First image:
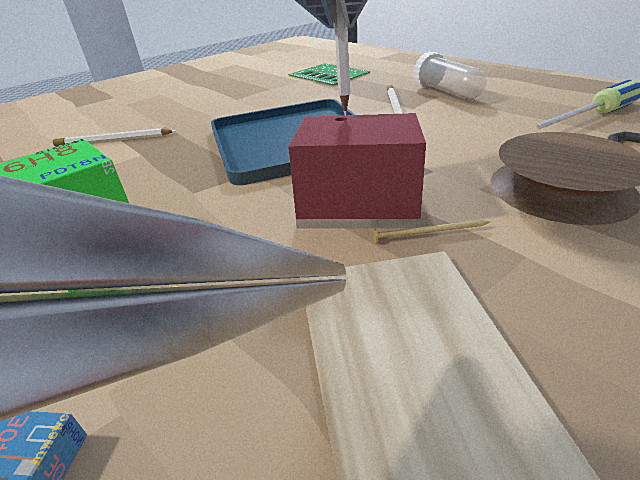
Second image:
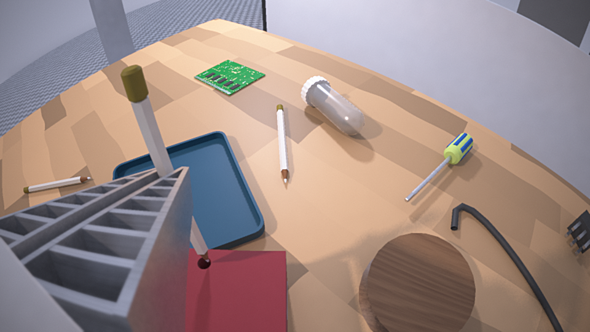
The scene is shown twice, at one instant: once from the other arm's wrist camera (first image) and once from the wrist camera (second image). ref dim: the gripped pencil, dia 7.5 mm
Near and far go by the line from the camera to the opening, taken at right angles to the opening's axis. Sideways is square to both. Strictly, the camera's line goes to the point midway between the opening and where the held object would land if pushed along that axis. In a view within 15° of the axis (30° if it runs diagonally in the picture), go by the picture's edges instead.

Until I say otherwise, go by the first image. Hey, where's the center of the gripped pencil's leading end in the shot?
(345, 115)

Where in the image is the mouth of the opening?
(341, 119)

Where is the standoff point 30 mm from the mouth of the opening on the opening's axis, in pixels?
(339, 68)

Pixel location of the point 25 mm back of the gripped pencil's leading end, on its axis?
(343, 73)

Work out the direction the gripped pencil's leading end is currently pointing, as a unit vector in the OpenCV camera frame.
[0.08, 0.87, 0.49]

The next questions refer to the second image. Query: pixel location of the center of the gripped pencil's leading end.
(207, 261)

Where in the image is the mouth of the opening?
(204, 263)

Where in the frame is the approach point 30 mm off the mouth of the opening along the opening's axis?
(189, 234)

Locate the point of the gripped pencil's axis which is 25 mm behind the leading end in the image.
(195, 236)

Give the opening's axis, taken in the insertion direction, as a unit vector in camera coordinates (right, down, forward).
[0.00, 0.74, 0.67]

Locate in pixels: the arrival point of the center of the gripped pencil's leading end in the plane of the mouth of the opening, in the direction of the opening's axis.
(208, 263)

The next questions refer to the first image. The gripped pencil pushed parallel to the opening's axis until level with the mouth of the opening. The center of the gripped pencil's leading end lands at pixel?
(345, 119)

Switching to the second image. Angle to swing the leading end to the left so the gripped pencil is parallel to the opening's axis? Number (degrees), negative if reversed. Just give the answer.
0

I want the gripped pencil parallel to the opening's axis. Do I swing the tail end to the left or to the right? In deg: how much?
0°

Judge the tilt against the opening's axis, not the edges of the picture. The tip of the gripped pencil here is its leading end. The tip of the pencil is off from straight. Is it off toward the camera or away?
toward
